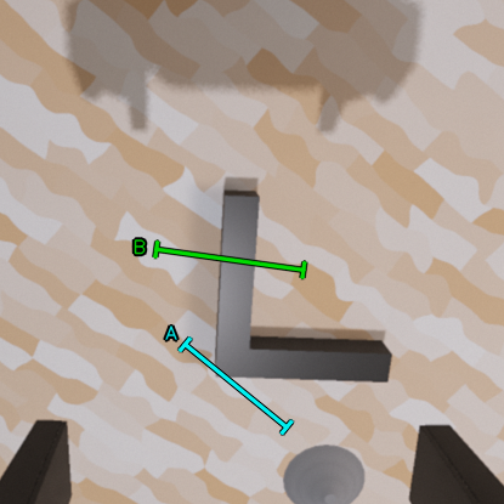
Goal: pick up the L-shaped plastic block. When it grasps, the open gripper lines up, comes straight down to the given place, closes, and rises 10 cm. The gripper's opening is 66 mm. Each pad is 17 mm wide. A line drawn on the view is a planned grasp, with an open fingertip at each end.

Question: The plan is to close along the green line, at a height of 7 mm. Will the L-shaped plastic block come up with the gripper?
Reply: Yes
